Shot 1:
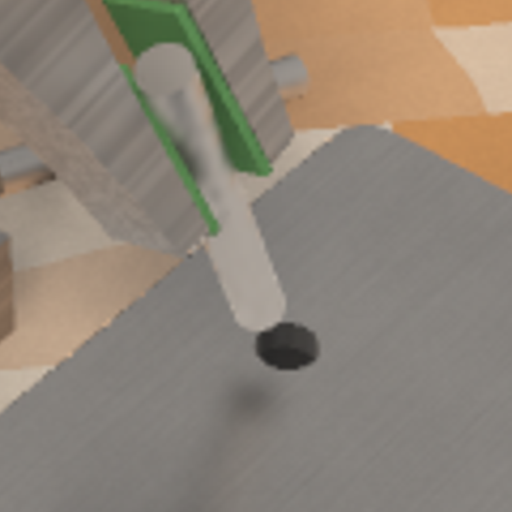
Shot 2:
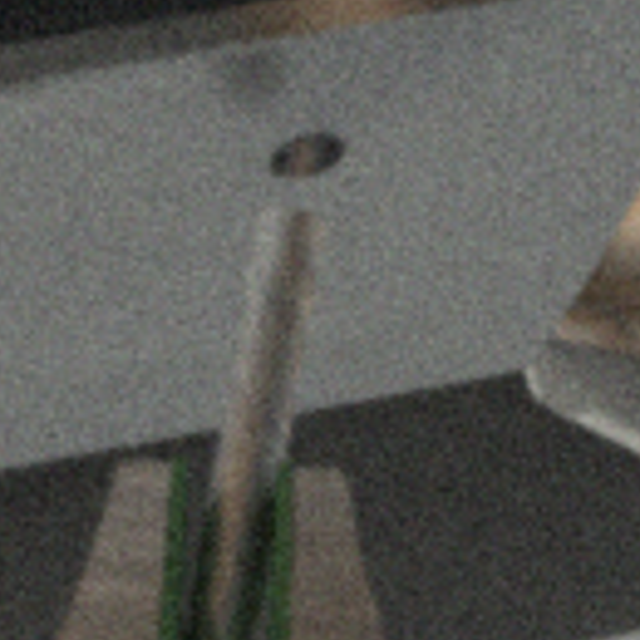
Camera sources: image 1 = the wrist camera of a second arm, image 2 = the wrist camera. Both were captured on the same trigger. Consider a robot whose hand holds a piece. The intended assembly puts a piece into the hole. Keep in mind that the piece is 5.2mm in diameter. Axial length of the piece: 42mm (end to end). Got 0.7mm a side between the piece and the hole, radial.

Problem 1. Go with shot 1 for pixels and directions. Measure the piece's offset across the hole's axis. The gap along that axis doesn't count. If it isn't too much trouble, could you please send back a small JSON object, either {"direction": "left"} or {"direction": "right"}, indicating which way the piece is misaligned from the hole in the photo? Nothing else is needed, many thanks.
{"direction": "left"}
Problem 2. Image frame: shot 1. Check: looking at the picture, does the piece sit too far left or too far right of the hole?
Too far left
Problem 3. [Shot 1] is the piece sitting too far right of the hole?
no
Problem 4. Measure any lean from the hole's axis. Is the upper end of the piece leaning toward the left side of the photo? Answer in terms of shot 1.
Yes
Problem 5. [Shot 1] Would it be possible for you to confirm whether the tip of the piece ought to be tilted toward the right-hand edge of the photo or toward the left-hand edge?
It ought to be tilted toward the left-hand edge.
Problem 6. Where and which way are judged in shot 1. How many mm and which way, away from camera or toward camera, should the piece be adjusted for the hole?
1.3 mm away from the camera.
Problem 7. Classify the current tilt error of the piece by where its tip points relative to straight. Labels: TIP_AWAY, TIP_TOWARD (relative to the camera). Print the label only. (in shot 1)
TIP_AWAY
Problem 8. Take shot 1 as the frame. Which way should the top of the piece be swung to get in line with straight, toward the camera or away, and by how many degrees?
Away from the camera, 18°
